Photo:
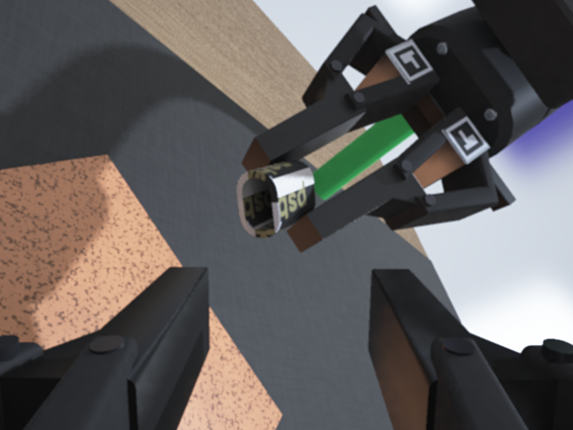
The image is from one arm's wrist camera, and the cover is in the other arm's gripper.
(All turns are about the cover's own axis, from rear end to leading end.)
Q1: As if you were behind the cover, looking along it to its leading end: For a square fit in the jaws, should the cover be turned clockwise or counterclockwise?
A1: clockwise
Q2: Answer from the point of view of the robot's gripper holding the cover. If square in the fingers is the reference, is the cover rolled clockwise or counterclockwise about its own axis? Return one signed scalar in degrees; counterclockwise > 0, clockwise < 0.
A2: +32
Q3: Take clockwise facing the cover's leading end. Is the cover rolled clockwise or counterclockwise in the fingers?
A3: clockwise
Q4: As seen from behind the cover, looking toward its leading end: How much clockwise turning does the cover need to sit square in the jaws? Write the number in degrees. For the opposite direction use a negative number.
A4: +32
